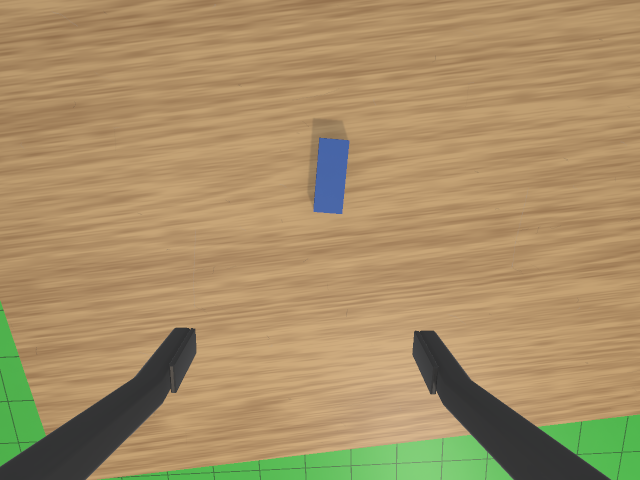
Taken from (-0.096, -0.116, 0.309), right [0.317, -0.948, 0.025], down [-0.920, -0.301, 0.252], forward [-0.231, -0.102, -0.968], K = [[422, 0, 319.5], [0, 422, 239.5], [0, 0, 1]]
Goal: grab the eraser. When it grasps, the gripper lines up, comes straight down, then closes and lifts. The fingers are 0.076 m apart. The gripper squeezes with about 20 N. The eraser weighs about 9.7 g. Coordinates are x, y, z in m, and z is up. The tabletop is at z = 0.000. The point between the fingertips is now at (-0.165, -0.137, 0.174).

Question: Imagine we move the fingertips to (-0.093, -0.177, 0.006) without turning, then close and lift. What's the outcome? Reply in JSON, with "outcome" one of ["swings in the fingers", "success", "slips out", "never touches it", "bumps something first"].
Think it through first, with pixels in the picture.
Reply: Open fingertips: (338, 153) and (445, 155)
Their height above the table: 0.006 m
Way in: a finger hits the eraser at (336, 159).
Answer: {"outcome": "bumps something first"}

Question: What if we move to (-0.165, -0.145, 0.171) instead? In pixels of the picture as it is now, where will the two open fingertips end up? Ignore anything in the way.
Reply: (220, 342) and (431, 344)

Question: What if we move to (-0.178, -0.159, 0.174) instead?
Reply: (246, 388) and (455, 390)

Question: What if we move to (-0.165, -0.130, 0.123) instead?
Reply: (209, 282) and (372, 284)

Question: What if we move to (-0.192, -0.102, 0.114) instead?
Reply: (144, 310) and (299, 312)

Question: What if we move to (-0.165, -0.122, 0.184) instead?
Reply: (143, 341) and (377, 343)

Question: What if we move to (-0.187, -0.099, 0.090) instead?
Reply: (158, 281) and (297, 283)

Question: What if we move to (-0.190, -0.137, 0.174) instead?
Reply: (179, 400) and (388, 402)
